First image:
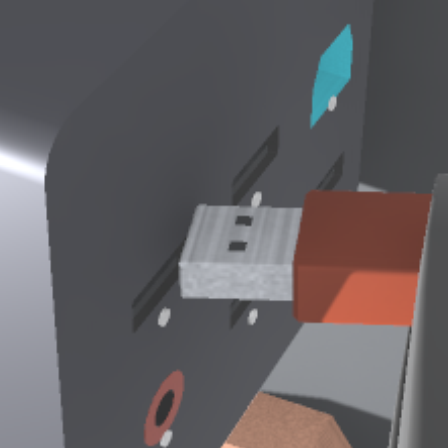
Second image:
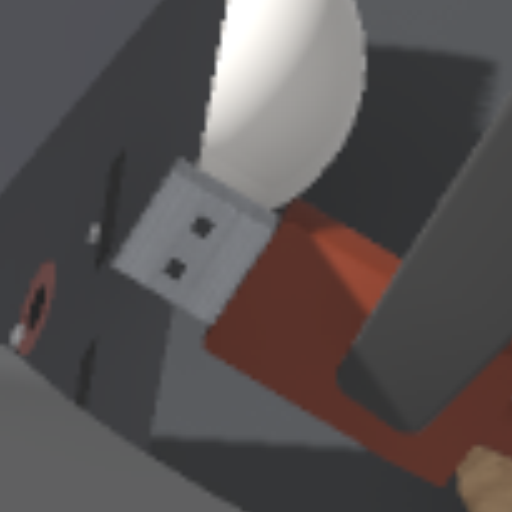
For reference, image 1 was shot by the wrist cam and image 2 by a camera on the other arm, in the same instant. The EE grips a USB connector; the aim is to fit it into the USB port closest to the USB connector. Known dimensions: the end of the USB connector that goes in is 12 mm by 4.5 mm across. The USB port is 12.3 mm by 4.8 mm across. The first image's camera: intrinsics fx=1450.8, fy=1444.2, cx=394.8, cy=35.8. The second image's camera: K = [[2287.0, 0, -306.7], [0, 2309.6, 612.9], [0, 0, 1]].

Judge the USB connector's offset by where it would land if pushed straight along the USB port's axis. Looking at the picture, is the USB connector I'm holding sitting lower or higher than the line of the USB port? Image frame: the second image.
higher
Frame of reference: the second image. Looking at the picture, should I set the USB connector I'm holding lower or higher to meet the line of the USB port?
lower
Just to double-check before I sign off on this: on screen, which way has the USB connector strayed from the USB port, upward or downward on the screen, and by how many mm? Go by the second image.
Upward, 0.7 mm
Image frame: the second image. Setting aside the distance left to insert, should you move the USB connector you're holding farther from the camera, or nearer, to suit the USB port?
Nearer
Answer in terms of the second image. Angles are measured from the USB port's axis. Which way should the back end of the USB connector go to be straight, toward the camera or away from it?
Toward the camera, by 14°.
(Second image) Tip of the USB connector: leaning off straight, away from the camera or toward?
Toward
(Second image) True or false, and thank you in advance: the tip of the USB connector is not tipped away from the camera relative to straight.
True
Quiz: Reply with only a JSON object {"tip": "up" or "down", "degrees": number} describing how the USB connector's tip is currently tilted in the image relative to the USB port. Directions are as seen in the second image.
{"tip": "up", "degrees": 15}
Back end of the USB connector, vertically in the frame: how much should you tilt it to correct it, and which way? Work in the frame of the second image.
15°, up
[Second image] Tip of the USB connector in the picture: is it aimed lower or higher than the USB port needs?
higher
